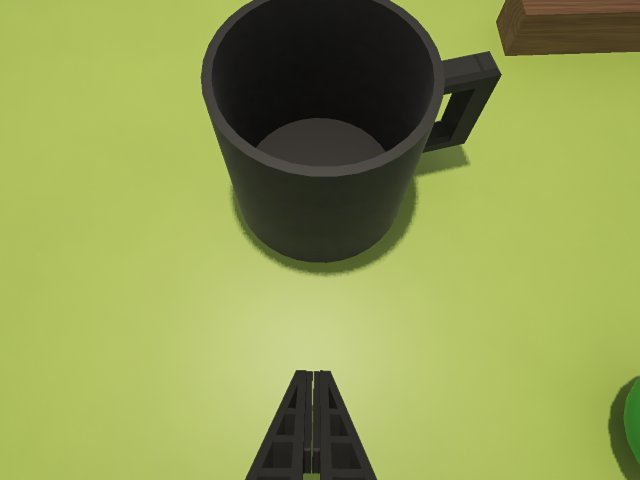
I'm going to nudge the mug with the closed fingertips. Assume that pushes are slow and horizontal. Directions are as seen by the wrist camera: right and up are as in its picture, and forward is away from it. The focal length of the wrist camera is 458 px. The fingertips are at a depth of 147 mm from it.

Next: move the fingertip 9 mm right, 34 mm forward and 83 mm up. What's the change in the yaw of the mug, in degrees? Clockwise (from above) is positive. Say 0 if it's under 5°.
0

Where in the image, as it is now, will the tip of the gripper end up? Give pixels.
[336, 144]

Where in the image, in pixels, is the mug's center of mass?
[333, 145]

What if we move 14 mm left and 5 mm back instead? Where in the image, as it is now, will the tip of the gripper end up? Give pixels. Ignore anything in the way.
[266, 386]

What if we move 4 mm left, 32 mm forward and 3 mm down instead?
[304, 362]

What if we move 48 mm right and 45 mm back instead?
[526, 443]

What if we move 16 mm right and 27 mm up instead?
[363, 296]
